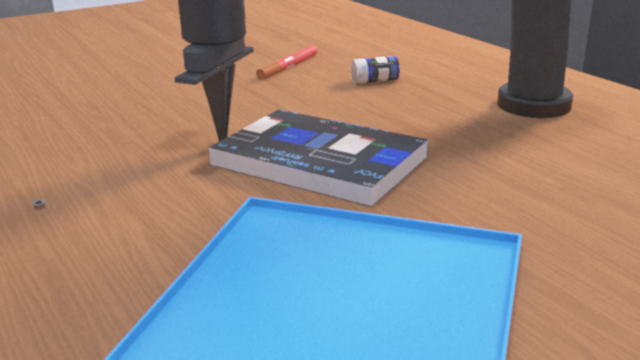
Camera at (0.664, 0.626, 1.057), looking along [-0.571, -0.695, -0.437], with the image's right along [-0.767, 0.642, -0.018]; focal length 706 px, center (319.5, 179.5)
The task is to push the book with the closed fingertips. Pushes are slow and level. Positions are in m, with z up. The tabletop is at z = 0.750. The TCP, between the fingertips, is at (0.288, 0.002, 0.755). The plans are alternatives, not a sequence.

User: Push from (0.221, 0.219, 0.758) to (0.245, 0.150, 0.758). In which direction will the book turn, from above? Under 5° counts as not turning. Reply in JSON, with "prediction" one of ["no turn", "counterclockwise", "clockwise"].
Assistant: {"prediction": "clockwise"}

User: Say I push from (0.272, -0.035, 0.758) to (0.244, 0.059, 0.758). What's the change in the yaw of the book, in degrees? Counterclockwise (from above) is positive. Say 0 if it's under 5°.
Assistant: 0

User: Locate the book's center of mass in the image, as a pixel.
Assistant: (319, 152)

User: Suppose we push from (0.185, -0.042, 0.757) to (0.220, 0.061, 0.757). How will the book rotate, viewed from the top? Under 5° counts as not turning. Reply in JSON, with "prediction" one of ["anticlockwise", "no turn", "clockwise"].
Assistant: {"prediction": "anticlockwise"}

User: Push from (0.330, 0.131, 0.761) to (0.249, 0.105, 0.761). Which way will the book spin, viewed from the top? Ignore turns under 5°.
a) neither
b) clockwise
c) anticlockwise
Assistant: a

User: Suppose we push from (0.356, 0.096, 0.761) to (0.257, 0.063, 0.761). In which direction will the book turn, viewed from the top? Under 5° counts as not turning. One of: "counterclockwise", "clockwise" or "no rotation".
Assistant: clockwise

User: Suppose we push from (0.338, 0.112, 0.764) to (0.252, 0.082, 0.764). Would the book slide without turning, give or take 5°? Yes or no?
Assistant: No

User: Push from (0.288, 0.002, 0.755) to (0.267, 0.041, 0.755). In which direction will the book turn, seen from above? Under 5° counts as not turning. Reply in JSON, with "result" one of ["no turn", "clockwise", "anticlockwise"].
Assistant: {"result": "no turn"}

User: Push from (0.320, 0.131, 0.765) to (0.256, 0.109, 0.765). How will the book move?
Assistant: It slides along with almost no turn.

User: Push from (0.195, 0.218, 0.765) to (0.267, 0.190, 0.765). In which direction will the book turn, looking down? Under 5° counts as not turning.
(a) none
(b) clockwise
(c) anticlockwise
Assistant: b
